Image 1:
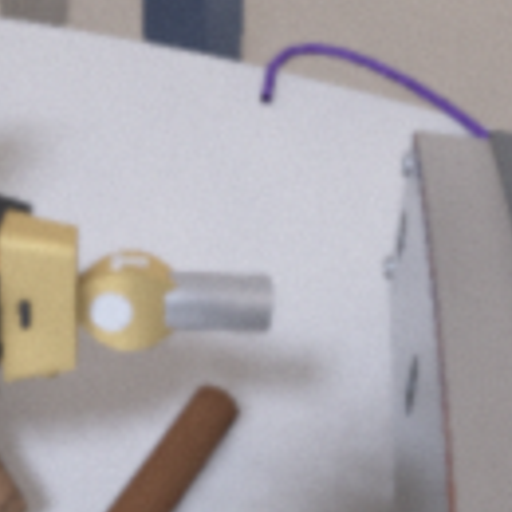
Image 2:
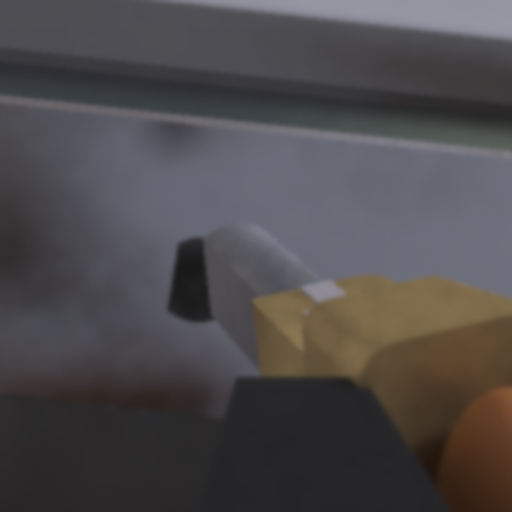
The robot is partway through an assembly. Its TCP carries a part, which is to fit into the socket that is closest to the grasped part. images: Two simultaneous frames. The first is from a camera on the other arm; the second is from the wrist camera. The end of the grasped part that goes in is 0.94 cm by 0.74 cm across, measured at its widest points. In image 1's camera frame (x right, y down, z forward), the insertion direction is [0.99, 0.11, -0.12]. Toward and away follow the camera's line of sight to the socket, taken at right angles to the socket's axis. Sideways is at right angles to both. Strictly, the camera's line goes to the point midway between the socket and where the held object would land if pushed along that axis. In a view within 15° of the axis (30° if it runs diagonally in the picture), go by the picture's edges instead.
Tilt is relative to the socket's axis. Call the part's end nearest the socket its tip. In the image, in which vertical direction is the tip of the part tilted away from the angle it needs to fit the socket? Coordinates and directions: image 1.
Up

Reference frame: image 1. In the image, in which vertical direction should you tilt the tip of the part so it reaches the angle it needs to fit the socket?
Down

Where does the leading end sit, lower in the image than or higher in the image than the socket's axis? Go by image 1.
higher

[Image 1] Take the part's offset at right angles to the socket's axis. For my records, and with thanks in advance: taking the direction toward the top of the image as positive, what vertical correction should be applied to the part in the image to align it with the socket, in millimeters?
-10.6 mm

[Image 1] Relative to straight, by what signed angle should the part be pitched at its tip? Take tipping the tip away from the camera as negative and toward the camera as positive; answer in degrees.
+10°

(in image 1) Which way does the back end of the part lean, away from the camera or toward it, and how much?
Toward the camera, 10 degrees.

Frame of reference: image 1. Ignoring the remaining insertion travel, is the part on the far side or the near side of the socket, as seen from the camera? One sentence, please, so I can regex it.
It is on the near side.

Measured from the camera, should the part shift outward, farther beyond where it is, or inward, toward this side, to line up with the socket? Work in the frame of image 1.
Outward

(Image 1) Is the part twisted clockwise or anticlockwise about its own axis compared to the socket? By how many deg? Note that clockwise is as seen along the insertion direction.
anticlockwise, 15°
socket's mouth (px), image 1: (411, 385)
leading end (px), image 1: (268, 303)
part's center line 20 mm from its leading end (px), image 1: (143, 299)
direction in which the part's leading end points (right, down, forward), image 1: [1.00, 0.02, 0.06]
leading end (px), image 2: (233, 269)
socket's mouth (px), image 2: (201, 280)
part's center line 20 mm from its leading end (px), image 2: (324, 362)
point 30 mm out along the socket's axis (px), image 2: (246, 413)
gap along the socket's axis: 25.1 mm
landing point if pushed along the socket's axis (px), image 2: (196, 180)
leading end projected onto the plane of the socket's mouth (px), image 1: (423, 321)
